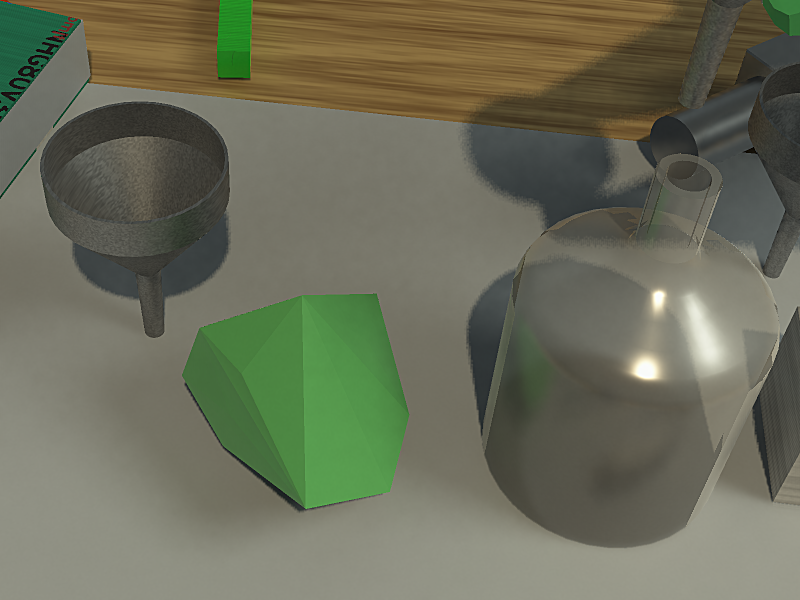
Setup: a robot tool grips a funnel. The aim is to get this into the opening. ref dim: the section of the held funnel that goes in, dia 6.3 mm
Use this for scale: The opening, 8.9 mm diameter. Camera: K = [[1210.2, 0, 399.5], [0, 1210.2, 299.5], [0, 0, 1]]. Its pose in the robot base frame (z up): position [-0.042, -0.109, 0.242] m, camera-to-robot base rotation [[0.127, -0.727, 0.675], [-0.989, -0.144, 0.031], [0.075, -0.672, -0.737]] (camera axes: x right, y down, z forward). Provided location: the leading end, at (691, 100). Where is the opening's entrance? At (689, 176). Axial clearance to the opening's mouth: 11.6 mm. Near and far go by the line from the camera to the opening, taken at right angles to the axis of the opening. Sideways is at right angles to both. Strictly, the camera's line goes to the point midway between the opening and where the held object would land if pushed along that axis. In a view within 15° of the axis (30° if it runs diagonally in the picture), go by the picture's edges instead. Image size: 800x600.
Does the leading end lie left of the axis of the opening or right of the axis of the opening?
Left
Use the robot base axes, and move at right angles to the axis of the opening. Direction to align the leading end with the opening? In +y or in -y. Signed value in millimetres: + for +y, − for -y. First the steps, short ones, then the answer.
Move right ≈ 4.1 mm, along [-0.23, -0.97, 0.00]
Move away from the camera ≈ -7.7 mm, along [0.97, -0.23, 0.00]
y: 4.1 × -0.97 + -7.7 × -0.23 = -2.2 mm
Final answer: -2.2
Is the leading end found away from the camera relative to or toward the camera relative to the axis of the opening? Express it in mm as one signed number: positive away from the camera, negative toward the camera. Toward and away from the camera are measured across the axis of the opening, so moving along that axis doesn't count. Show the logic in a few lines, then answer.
Leading end at (691, 100), opening at (689, 176)
Gap along the axis ≈ 11.6 mm
Pushed straight in, it lands at (676, 146)
Its miss has a component of 24.6 px away from the camera
Scale that way ≈ 3.22 px/mm
Offset = 24.6 / 3.22 = 7.6 mm
Final answer: 7.6
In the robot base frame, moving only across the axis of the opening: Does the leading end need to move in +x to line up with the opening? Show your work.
Move right ≈ 4.1 mm, along [-0.23, -0.97, 0.00]
Move away from the camera ≈ -7.7 mm, along [0.97, -0.23, 0.00]
x: 4.1 × -0.23 + -7.7 × 0.97 = -8.4 mm
Final answer: No
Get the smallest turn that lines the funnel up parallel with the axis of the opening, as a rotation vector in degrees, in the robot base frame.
[-1, 2, 0]
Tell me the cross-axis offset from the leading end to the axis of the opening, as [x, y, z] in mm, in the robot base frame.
[-8.4, -2.2, 0.0]
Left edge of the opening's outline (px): (666, 169)
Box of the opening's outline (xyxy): [666, 160, 712, 191]
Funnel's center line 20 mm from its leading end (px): (721, 14)
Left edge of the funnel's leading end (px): (678, 96)
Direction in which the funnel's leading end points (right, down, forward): [-0.08, 0.64, 0.76]
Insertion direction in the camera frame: [-0.08, 0.67, 0.74]
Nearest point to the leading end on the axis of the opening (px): (704, 129)
